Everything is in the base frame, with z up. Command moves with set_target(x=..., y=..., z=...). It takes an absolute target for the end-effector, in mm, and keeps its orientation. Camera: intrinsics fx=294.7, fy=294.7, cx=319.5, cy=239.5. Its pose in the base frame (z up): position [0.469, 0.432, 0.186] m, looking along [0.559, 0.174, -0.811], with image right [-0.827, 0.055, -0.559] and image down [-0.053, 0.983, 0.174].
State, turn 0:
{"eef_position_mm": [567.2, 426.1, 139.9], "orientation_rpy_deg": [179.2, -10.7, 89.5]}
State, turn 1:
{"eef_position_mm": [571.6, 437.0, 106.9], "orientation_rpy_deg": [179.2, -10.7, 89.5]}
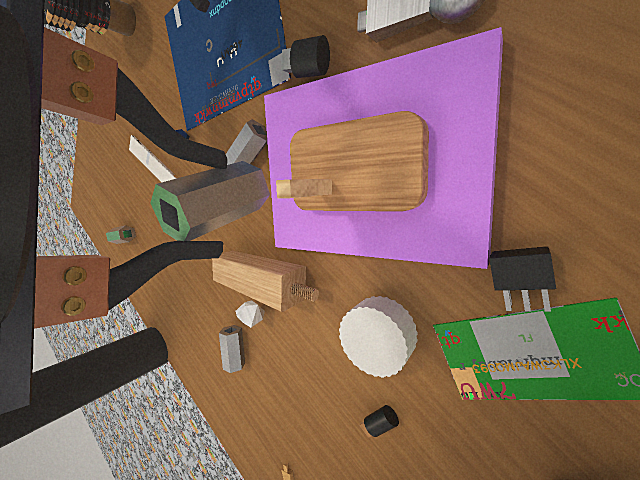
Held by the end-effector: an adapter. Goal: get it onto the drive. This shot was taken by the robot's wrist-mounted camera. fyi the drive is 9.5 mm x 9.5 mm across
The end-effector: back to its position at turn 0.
set_target(x=567.2, y=426.1, z=139.9)
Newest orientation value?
[179.2, -10.7, 89.5]
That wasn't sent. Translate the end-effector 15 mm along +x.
set_target(x=586.6, y=437.0, z=106.9)
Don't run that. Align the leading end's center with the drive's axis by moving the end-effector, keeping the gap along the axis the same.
set_target(x=571.7, y=439.4, z=106.9)
